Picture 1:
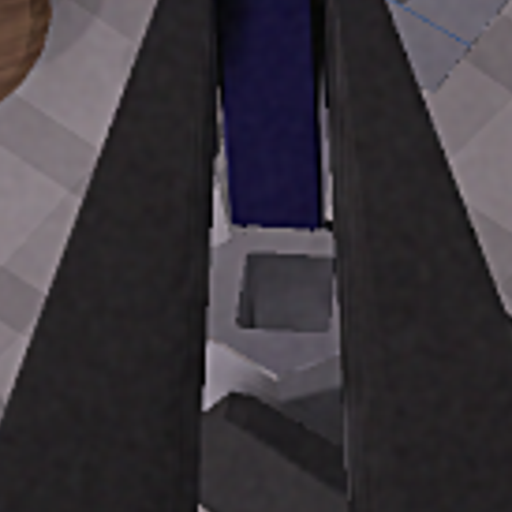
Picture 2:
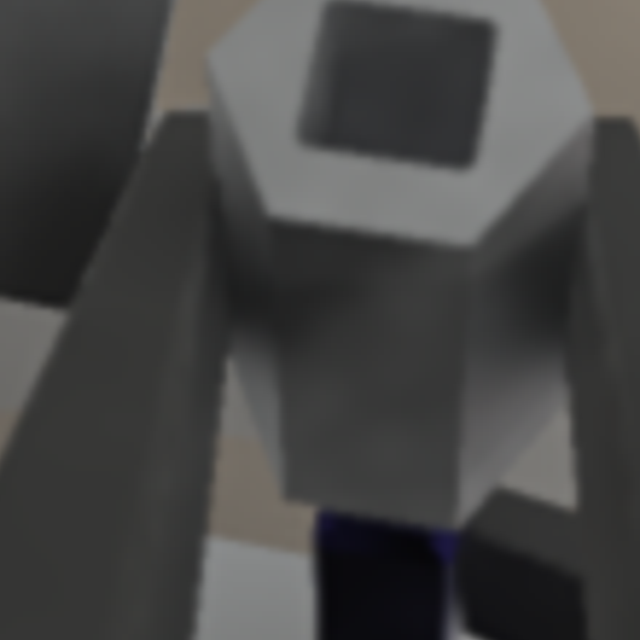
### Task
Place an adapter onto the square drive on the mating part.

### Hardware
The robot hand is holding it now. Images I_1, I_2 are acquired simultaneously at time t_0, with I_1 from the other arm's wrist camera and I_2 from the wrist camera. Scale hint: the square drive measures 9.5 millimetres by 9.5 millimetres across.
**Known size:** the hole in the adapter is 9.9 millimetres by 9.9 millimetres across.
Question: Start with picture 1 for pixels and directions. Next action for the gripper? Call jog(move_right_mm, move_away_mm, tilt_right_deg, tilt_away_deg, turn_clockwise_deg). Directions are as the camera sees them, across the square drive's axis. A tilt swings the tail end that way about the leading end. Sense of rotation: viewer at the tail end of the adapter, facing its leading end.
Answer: jog(0.0, 0.1, 0, 0, 0)
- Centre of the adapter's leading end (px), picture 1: [287, 291]
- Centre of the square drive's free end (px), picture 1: [281, 200]
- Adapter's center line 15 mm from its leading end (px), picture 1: [292, 382]
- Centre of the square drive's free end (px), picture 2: [392, 479]
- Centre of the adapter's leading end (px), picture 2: [395, 380]
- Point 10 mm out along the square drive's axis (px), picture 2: [392, 408]
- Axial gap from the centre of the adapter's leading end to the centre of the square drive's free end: 13.9 mm
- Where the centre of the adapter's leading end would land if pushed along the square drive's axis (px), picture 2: [394, 480]
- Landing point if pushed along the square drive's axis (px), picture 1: [281, 201]
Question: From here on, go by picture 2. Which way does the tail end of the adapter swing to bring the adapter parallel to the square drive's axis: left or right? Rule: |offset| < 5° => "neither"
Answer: neither
